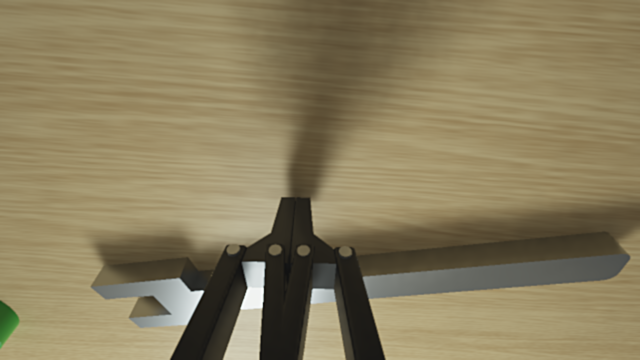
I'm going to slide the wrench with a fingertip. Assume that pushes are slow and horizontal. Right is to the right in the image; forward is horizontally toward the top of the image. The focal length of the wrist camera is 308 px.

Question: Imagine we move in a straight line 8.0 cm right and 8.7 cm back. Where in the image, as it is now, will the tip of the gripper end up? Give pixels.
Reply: (427, 306)

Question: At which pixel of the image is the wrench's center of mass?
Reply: (322, 281)

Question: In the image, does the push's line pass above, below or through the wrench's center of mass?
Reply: Above it

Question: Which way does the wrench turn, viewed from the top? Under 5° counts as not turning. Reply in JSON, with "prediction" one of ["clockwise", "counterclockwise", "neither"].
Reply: {"prediction": "clockwise"}

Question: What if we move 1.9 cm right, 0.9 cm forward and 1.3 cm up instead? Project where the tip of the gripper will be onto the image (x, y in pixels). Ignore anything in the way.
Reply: (339, 218)
